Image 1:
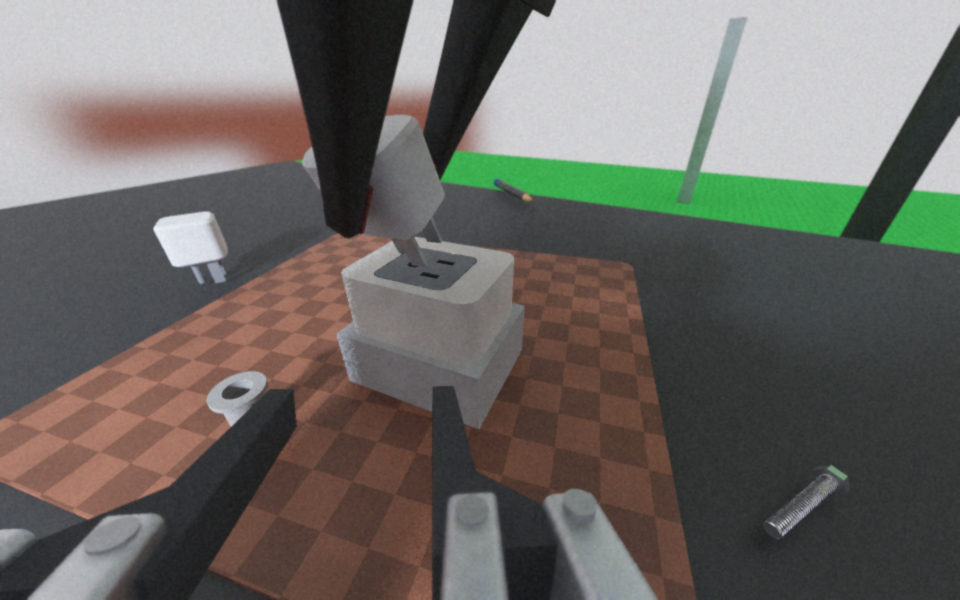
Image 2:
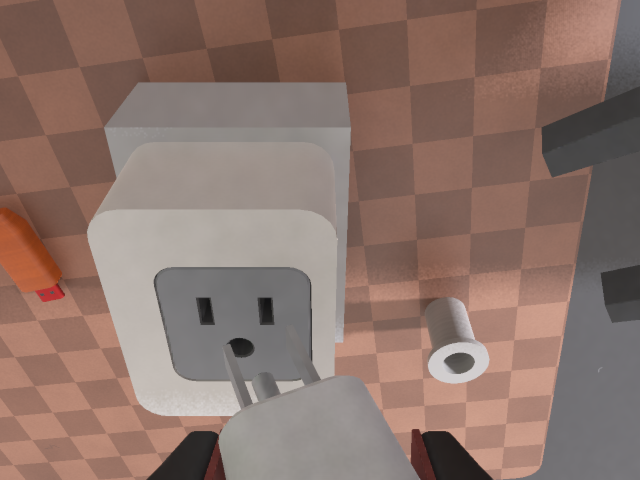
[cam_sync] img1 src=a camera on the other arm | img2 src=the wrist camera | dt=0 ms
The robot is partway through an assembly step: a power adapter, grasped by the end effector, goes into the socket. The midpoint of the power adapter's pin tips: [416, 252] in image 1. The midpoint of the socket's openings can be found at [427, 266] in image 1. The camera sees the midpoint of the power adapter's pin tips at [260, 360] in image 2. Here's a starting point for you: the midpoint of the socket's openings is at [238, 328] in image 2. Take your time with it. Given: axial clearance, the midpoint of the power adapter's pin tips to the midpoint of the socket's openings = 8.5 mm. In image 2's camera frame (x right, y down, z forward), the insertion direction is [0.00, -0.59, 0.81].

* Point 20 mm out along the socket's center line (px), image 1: [422, 219]
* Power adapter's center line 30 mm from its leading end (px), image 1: [382, 185]
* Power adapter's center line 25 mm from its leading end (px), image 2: [306, 469]
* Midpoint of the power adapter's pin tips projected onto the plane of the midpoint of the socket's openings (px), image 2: [263, 330]
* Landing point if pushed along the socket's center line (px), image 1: [419, 271]
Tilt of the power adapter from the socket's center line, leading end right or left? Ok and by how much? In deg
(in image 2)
Left, 23.6 degrees
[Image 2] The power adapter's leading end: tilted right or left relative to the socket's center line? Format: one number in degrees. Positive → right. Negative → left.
-23.6
